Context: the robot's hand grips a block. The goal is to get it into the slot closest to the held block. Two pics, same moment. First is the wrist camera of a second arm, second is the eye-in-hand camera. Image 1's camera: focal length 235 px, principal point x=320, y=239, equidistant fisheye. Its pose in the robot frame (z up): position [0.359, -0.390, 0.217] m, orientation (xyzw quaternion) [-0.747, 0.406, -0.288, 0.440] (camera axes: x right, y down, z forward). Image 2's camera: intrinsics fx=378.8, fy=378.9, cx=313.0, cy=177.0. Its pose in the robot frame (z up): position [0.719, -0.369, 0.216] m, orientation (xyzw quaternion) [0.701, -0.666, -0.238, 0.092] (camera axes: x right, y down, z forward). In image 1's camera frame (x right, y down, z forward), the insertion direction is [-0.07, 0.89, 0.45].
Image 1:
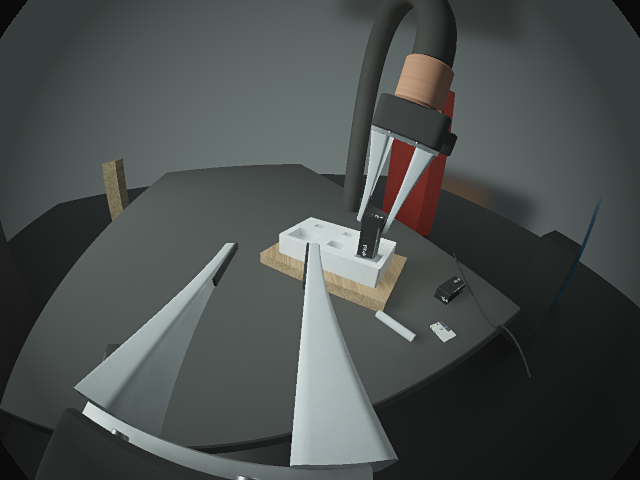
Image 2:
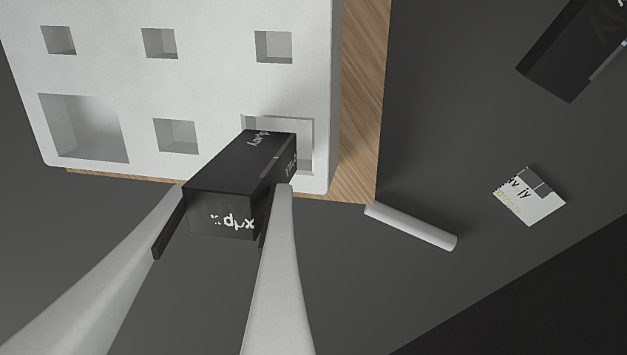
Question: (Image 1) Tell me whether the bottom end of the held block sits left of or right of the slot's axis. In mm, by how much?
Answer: left, 3.1 mm
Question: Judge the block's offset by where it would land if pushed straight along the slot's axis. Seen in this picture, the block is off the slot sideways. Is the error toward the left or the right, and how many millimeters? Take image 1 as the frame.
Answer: Toward the left, 3.1 mm
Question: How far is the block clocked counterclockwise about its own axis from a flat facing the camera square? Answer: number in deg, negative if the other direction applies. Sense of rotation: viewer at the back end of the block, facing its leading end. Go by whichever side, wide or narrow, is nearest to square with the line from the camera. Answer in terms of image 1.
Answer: -15
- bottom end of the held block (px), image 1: x=367, y=254
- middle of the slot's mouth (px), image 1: x=369, y=255
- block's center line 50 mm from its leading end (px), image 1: x=373, y=222
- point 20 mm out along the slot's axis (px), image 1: x=371, y=243
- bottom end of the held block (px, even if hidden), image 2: x=271, y=149
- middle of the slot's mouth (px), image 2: x=278, y=145
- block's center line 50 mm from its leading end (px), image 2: x=230, y=200
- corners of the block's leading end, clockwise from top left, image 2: x=246, y=129, x=295, y=133, x=296, y=167, x=249, y=163
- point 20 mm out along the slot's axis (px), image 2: x=264, y=162
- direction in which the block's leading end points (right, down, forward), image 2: [0.21, -0.45, 0.87]
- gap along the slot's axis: 1.8 mm
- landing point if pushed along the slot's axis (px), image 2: x=272, y=147
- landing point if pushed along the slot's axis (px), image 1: x=366, y=255
